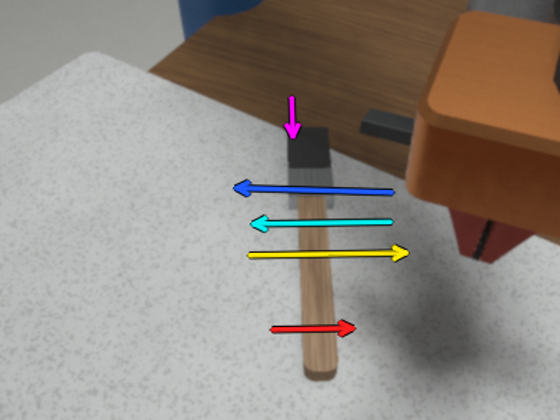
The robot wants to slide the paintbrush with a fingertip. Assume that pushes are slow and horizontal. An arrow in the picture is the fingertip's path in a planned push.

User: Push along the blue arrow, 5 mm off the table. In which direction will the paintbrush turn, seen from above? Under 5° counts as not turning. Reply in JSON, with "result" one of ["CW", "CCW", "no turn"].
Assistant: {"result": "CCW"}
